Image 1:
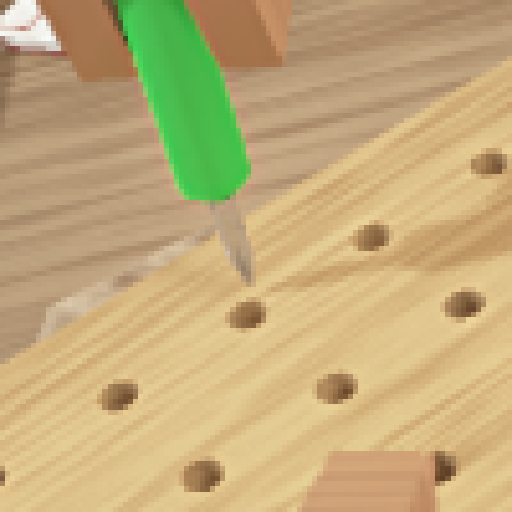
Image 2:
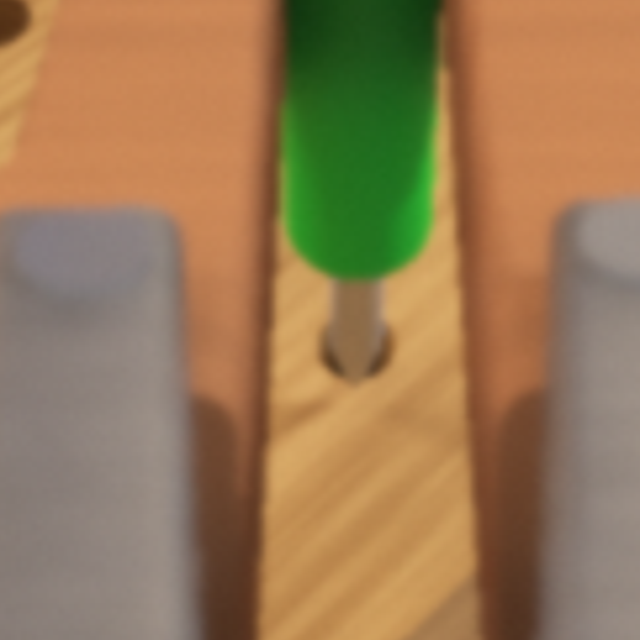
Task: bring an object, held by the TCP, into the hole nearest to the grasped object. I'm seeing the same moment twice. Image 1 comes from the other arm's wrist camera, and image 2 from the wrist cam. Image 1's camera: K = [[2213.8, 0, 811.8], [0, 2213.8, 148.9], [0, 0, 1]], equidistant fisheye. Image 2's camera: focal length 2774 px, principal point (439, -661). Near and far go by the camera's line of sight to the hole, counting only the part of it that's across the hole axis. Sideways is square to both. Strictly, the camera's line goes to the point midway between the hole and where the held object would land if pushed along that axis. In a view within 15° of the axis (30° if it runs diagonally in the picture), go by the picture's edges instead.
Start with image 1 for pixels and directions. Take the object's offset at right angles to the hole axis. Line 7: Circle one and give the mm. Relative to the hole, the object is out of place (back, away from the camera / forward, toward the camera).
Back, away from the camera, 3 mm
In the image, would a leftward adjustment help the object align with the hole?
Yes
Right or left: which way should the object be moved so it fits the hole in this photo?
left
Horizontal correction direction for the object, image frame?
left
